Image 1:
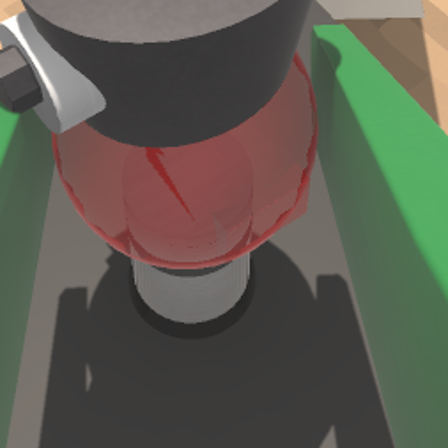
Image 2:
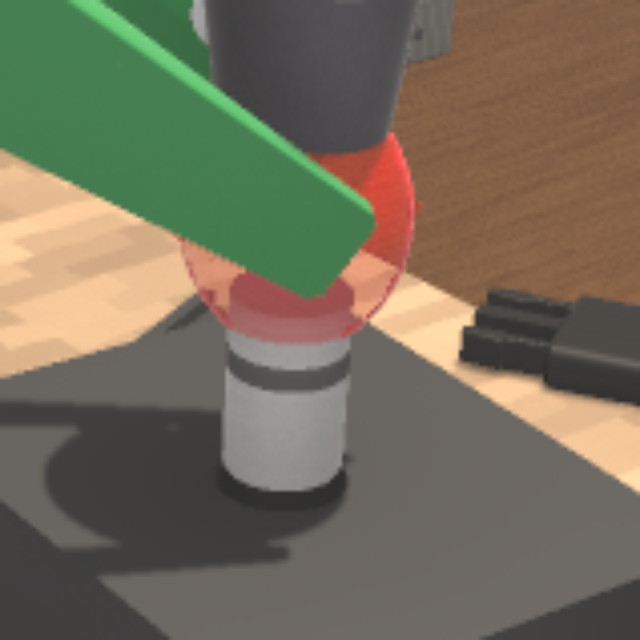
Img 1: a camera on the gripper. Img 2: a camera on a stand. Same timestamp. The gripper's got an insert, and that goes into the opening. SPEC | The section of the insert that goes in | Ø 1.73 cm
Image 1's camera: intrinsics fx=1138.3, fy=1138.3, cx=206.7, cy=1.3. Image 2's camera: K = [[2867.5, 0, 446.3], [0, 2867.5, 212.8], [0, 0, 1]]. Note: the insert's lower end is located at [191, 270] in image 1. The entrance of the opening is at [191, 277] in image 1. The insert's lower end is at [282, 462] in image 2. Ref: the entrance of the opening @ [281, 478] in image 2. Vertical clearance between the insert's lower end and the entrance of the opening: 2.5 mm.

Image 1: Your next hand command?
It's lined up and straight, so push it straight in.
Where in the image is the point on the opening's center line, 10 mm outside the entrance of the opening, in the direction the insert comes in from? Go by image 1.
[190, 246]
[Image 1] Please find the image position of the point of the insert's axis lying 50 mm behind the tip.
[182, 76]
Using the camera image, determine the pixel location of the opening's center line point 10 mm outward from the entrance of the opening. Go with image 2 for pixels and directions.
[284, 416]
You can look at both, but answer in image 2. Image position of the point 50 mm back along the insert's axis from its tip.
[300, 141]
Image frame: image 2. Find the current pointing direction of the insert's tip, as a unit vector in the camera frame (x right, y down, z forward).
[-0.07, 0.91, 0.41]
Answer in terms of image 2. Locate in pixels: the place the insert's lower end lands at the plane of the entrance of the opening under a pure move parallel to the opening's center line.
[281, 478]
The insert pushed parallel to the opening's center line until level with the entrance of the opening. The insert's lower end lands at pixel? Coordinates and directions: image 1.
[191, 277]
